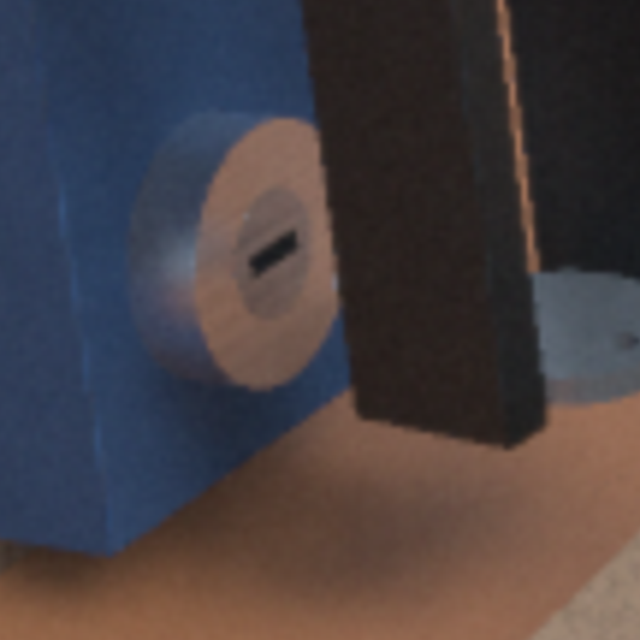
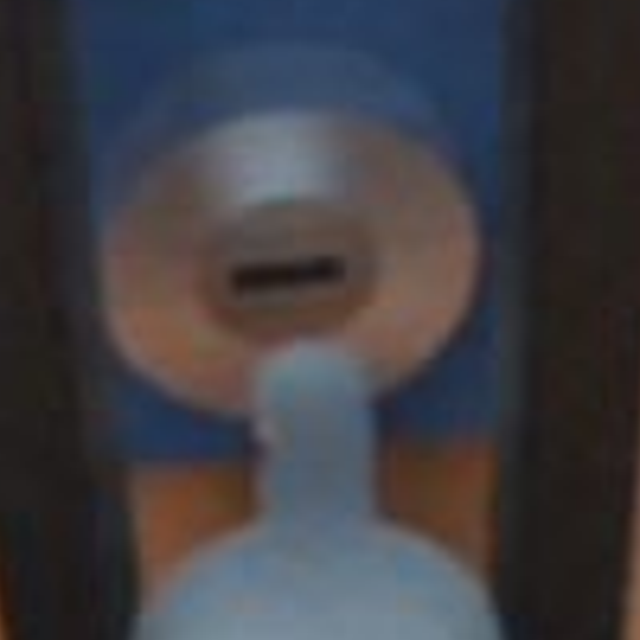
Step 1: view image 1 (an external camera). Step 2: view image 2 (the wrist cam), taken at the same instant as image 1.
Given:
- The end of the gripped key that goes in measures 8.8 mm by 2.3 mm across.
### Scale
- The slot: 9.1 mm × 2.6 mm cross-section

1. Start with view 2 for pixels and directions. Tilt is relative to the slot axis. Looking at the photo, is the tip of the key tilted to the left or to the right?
To the right.

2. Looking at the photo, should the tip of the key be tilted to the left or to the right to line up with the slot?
To the left.

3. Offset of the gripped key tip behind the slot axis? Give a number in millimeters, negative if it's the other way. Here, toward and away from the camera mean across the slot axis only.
1.2

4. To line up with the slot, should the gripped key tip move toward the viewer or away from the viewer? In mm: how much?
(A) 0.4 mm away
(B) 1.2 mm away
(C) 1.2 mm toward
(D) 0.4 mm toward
C

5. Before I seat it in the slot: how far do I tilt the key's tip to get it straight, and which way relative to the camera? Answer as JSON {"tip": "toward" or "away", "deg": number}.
{"tip": "away", "deg": 5.3}

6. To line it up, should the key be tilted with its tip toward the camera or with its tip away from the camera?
Tilt it 5.3° with its tip away from the camera.
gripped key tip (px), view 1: (341, 268)
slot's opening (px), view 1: (273, 253)
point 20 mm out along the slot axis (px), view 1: (424, 272)
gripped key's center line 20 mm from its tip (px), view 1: (485, 312)
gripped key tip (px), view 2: (309, 352)
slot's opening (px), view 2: (288, 273)
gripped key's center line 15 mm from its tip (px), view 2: (312, 499)
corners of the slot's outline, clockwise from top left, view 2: (229, 266), (345, 254), (345, 280), (231, 293)
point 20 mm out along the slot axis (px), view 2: (316, 441)
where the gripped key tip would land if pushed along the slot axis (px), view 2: (297, 284)
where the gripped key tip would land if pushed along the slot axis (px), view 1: (278, 260)
